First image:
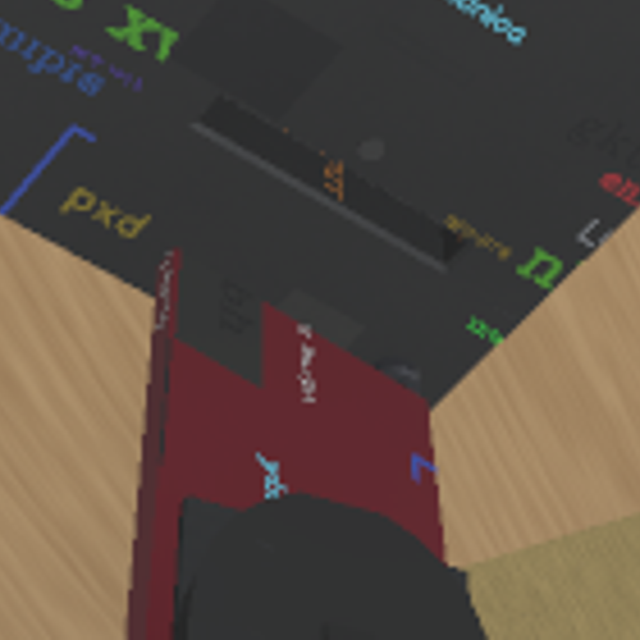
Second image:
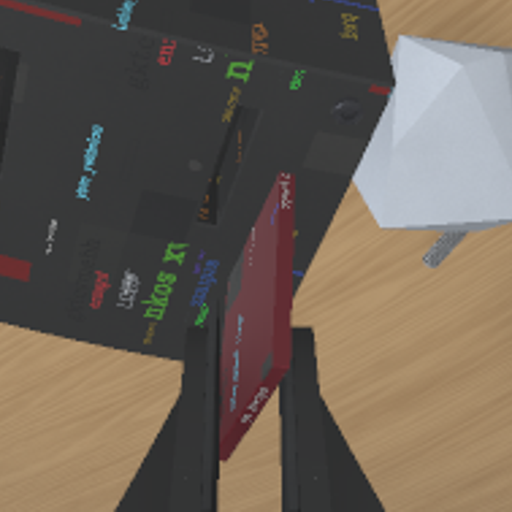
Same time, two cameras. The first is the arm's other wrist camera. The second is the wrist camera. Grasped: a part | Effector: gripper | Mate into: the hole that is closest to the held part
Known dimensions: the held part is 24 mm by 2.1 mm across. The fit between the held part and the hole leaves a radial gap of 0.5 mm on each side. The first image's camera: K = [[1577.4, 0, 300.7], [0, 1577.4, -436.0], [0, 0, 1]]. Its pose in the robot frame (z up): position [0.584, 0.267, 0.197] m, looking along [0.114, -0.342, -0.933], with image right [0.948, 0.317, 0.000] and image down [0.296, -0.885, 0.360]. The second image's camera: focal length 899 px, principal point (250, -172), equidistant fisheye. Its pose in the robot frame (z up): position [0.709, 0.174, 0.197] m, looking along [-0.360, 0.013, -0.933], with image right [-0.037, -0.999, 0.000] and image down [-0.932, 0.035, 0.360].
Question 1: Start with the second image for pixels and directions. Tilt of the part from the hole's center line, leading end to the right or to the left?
right

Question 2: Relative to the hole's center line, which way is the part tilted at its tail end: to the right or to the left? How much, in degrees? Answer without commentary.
left, 3°

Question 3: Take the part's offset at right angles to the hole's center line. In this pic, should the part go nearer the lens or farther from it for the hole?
Nearer

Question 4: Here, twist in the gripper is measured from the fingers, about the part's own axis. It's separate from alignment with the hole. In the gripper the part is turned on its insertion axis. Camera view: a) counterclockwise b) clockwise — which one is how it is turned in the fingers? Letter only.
b

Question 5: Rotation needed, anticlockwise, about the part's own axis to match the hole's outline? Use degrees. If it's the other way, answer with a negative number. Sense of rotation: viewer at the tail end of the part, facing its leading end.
+2

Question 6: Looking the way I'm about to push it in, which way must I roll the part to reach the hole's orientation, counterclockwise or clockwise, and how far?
Counterclockwise, 2°.

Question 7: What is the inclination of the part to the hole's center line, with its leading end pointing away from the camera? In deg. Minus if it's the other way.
0

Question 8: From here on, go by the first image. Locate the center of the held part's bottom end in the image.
(295, 332)

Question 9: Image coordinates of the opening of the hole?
(335, 186)

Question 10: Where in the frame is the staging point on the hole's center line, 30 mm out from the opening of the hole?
(344, 534)

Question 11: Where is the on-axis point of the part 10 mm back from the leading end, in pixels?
(297, 445)

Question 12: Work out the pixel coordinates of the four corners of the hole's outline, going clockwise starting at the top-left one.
(219, 98), (469, 245), (445, 269), (196, 125)

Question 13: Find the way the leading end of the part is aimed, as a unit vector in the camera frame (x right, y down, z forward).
[-0.02, -0.31, 0.95]

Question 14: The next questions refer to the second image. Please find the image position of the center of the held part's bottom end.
(260, 229)

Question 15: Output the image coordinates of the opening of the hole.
(227, 170)

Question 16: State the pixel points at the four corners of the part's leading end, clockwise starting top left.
(280, 170), (295, 174), (242, 281), (228, 277)

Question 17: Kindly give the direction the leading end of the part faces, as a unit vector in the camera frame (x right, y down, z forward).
[0.05, -0.36, 0.93]

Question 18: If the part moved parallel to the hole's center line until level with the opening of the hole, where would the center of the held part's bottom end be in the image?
(259, 178)

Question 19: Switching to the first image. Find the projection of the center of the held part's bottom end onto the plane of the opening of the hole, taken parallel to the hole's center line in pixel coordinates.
(295, 224)

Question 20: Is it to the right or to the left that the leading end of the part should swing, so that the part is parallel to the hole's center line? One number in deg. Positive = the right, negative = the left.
+1
